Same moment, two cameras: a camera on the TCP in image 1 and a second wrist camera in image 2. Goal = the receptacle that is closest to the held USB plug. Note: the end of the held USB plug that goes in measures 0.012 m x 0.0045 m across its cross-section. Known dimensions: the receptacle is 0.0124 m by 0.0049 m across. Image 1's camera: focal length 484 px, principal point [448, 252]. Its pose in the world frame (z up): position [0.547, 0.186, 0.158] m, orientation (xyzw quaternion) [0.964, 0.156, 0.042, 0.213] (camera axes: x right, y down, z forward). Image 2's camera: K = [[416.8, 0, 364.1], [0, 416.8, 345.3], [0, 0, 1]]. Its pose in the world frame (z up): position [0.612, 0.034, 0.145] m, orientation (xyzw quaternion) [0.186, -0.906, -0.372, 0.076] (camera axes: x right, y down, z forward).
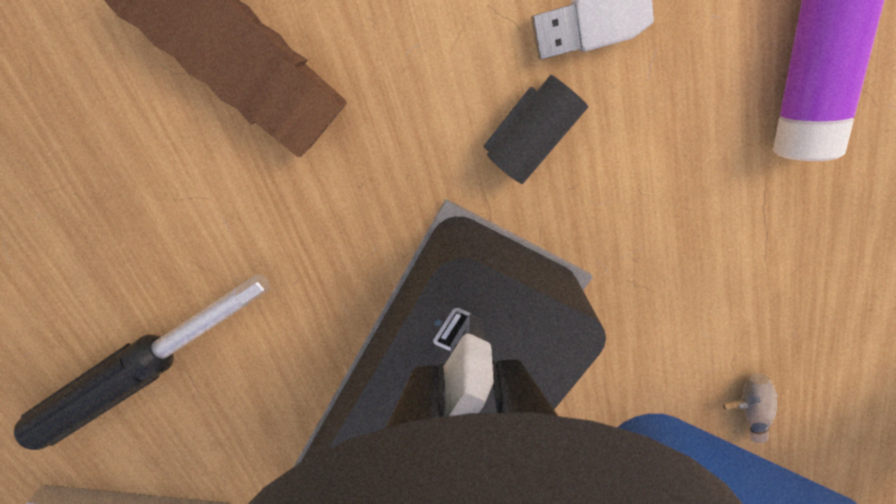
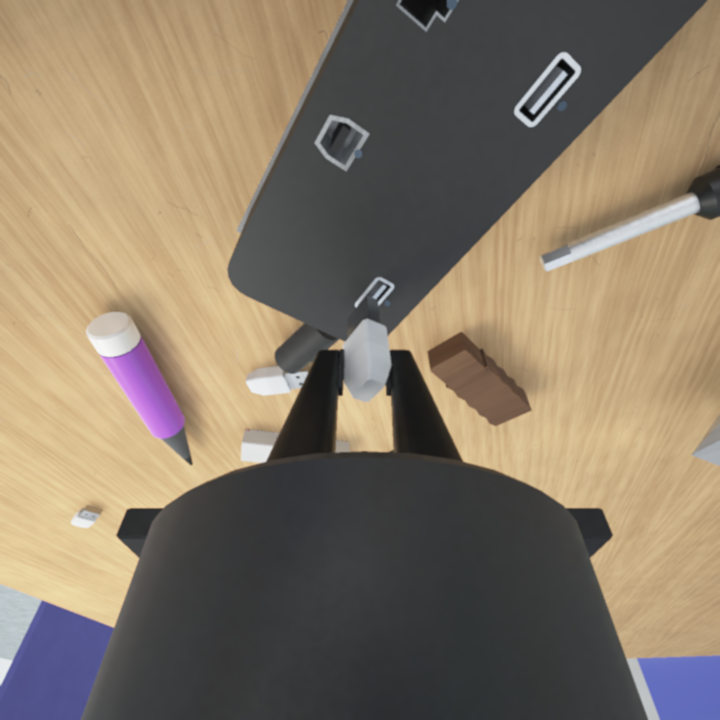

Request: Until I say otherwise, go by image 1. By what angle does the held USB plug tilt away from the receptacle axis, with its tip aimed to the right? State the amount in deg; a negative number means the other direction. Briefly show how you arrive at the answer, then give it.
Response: Tip at [467, 332]
30 mm back along its center line: [466, 403]
If it were straight, that would be at [473, 406]
The difference has a component of 7.3 px to the left
At about 4.33 px/mm, that's 7.3 / 4.33 = 1.7 mm
Its back end leans asin(1.7 / 30) = 3° that way, so its tip points to the right
Answer: 3

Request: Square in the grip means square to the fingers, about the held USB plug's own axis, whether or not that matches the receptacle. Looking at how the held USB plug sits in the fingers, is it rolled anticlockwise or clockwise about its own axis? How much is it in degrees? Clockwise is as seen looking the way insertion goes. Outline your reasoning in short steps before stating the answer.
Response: Across its tip, its midline runs from [460, 328] to [473, 335]
Square in the fingers, that would run from [459, 332] to [474, 331]
So it's rolled about 32° clockwise
Answer: 32° clockwise

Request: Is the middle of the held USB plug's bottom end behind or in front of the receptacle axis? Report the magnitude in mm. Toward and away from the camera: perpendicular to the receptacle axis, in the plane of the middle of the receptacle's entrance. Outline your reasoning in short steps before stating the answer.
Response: Image 1: tip at [467, 332], receptacle at [453, 329]
Image 2: tip at [362, 309], receptacle at [374, 296]
Let g be the gap along the axis, d the offset away from image 1's camera, and s the offset to the right in image 1
s ≈ 3.9 mm
In image 1 it looks 0.9 mm out along the axis: 0.56 g + 0.83 d - 0.02 s = 0.9
In image 2 it looks 4.2 mm out along the axis: 0.61 g - 0.79 d - 0.04 s = 4.2
Solving: g = 4.6 mm, d = -1.9 mm
Answer: 1.9 mm in front

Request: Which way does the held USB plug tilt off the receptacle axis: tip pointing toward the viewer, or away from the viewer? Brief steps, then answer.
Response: If it were straight, the held USB plug would be seen about 35° from end-on
It's seen about 33° from end-on
Its back end leans 35 - 33 = 2° toward the viewer, so its tip points away from the viewer
Answer: away

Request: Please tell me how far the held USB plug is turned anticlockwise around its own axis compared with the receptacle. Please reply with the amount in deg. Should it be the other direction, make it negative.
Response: 1
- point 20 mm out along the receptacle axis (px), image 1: [455, 373]
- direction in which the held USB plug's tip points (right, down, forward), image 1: [0.04, -0.39, 0.92]
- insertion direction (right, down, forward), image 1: [-0.01, -0.42, 0.91]
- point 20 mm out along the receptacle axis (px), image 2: [375, 338]
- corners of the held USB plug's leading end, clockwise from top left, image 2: [366, 294], [378, 299], [358, 324], [346, 319]
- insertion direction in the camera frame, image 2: [0.00, -0.70, 0.71]
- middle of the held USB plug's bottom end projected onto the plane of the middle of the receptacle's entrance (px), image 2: [362, 300]
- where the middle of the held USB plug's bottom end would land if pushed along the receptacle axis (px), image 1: [466, 323]

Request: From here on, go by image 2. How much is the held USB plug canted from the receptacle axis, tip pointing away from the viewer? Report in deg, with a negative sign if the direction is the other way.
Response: -2
